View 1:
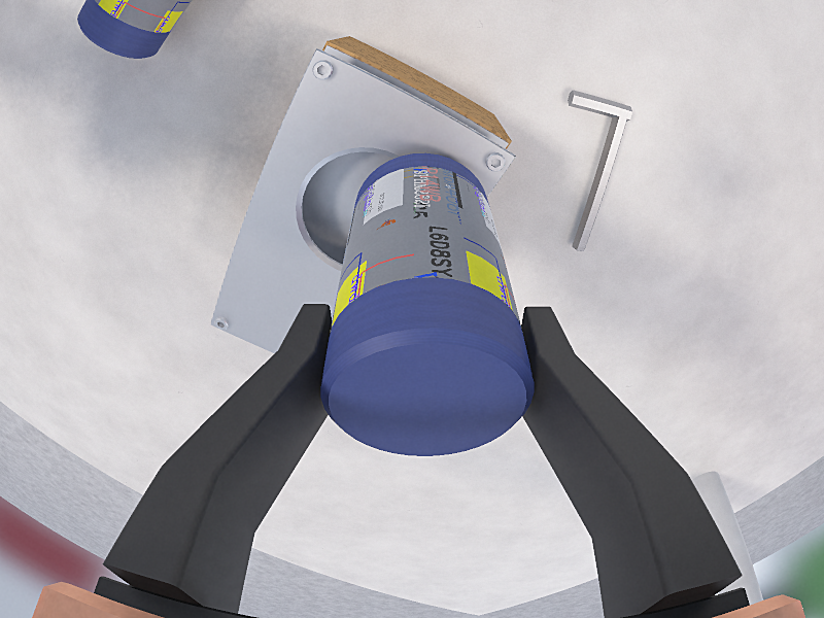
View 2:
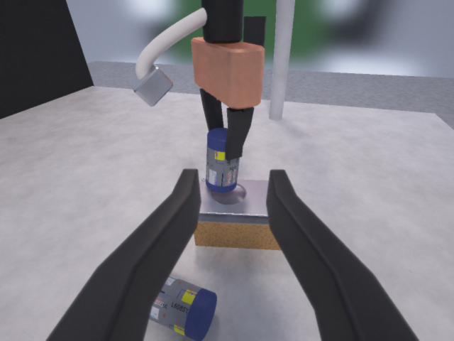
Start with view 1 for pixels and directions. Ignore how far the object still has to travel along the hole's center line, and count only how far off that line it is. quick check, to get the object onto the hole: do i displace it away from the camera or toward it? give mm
away from the camera, 6.8 mm
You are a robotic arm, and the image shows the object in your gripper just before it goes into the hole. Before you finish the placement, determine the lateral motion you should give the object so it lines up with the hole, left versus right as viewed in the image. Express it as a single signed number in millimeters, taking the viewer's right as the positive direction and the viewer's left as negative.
-20.1 mm
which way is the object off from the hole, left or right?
right
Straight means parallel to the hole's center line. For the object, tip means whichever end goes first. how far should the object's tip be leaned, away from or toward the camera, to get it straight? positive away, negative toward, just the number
+6°
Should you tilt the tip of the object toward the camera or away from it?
away
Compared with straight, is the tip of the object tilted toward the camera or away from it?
The tip is tilted 6° toward the camera.
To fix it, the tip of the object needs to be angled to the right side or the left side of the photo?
It needs to be angled to the right side.
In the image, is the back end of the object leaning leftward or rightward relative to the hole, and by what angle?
Rightward, 3°
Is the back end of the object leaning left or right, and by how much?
Right, 3°
